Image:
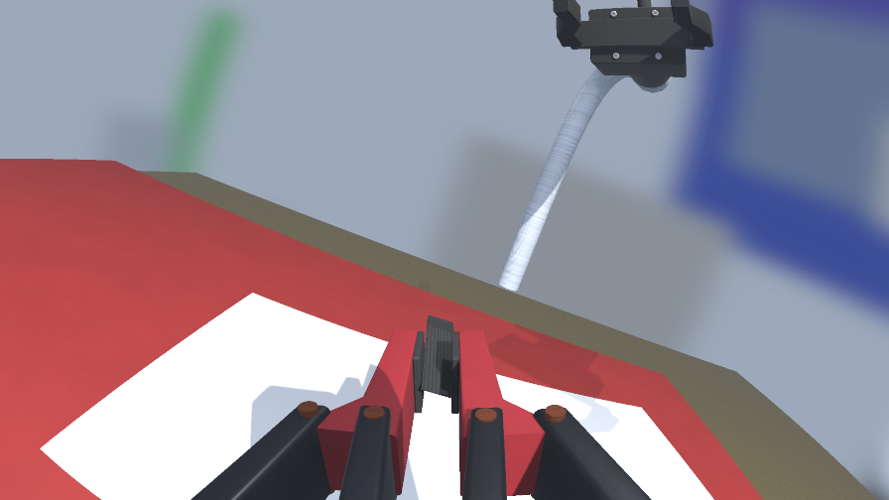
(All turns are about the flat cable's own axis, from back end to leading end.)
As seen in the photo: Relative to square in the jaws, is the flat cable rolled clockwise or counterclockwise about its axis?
Clockwise

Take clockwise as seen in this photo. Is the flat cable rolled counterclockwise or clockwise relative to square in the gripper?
Clockwise
